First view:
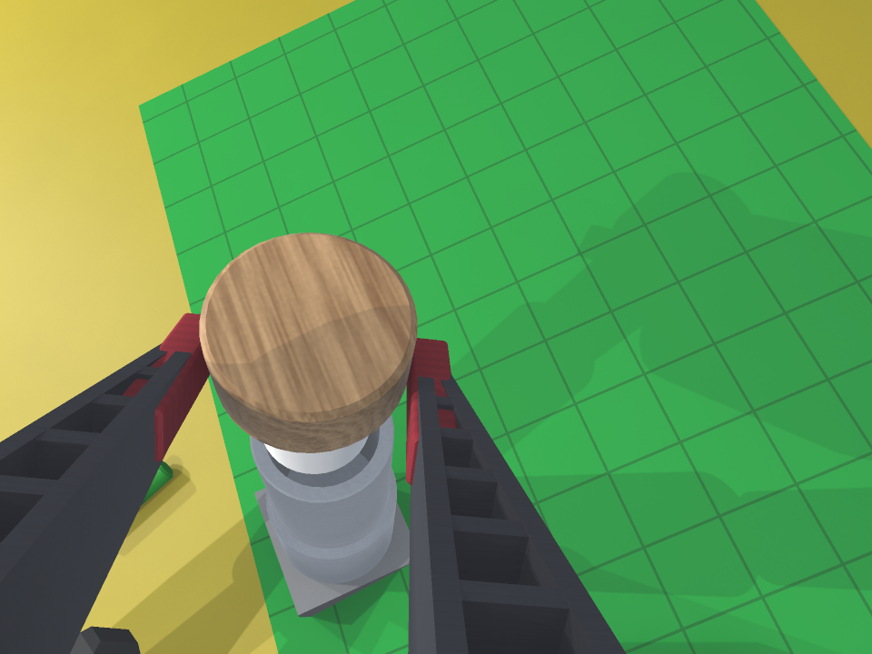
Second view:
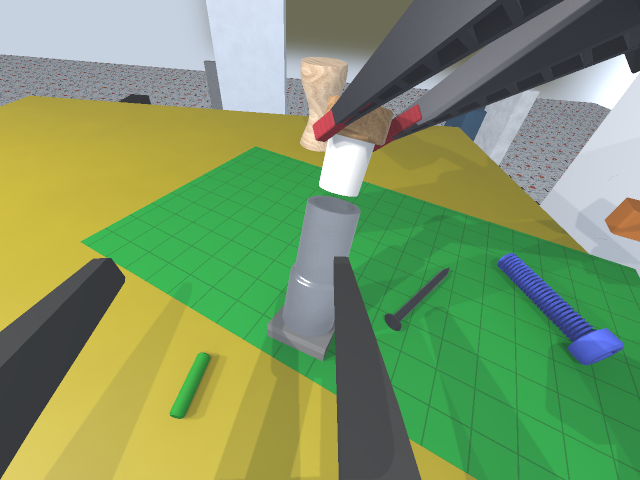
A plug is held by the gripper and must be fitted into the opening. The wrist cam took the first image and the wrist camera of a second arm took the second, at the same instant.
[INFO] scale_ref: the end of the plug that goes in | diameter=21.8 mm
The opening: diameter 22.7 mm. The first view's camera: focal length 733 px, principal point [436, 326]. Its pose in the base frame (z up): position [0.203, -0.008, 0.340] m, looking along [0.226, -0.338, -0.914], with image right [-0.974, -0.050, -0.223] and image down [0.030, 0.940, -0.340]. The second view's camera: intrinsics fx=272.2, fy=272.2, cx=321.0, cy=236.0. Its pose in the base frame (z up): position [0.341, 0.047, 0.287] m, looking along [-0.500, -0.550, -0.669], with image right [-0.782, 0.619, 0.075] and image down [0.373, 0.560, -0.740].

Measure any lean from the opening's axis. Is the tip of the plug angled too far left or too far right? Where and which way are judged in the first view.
Too far left
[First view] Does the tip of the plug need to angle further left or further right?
Further right
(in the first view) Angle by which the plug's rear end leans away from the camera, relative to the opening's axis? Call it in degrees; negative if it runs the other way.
-1
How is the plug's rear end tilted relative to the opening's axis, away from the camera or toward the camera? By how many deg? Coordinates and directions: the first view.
1° toward
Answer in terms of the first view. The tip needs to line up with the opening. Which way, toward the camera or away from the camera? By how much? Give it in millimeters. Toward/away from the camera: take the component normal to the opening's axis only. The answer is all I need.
0.8 mm away
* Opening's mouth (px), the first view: [322, 431]
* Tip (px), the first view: [315, 420]
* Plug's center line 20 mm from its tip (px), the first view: [313, 377]
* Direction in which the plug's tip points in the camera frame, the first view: [-0.12, 0.47, 0.87]
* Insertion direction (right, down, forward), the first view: [-0.08, 0.48, 0.87]
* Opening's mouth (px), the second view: [334, 204]
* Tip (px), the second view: [338, 189]
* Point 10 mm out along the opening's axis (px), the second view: [338, 185]
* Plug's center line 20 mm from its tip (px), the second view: [349, 149]
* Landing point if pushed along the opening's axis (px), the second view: [334, 205]
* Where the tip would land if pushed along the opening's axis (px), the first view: [318, 436]
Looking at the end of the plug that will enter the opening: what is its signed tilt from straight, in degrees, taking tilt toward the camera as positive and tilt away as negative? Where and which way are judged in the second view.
2°
